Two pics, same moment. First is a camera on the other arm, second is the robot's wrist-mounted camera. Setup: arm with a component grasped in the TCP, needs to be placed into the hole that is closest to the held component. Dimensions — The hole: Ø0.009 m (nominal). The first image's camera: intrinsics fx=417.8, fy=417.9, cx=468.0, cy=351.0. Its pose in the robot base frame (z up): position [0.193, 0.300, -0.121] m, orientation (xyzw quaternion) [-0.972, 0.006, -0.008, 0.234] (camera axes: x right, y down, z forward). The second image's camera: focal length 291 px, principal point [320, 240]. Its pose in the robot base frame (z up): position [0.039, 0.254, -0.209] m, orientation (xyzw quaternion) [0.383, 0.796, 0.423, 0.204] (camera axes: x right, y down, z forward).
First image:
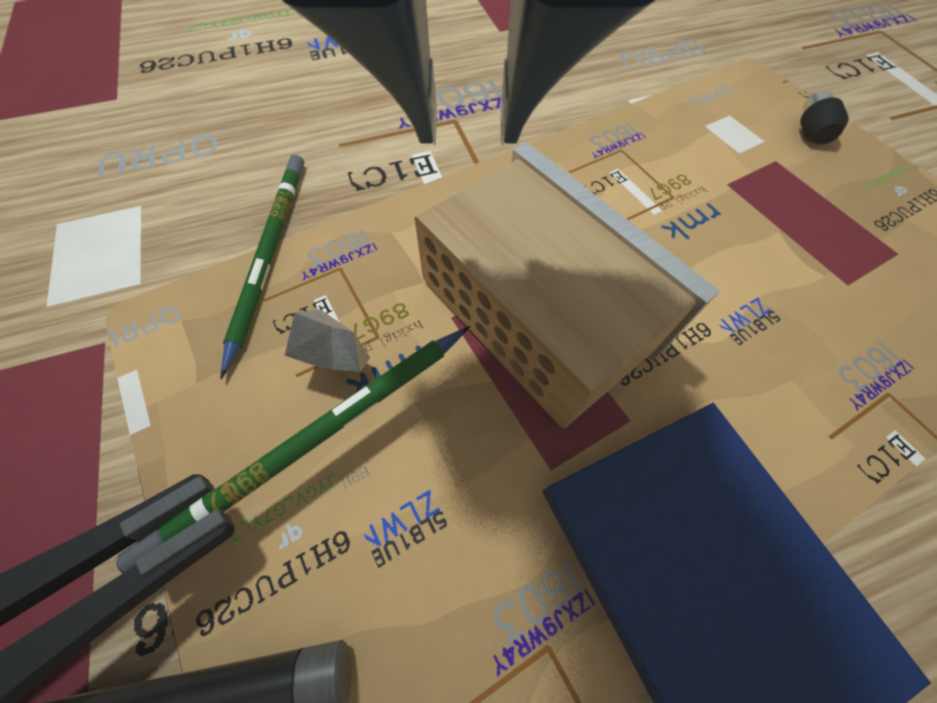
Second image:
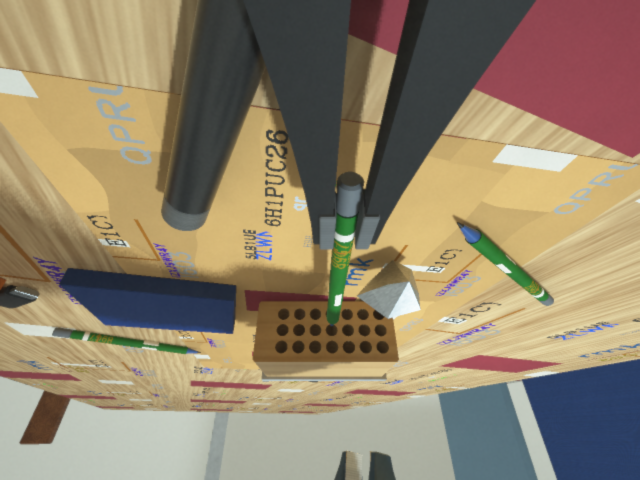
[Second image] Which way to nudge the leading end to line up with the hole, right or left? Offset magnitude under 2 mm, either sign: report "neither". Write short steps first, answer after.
Leading end at [331, 326], hole at [331, 330]
Gap along the axis ≈ 7.1 mm
Pushed straight in, it lands at [331, 329]
Its miss has a component of 0.5 px left
Scale that way ≈ 1.35 px/mm
Offset = 0.5 / 1.35 = 0.4 mm
=> neither
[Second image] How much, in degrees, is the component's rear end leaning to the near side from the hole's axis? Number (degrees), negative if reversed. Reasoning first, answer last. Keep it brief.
If it were straight, the component would be seen about 18° from end-on
It's seen about 18° from end-on
Its rear end leans 18 - 18 = 0°
=> 0
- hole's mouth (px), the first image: [482, 316]
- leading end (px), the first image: [470, 326]
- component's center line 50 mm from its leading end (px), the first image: [371, 395]
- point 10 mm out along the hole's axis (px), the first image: [464, 328]
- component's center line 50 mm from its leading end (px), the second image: [335, 299]
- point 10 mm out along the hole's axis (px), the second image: [332, 325]
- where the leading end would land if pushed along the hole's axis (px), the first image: [483, 317]
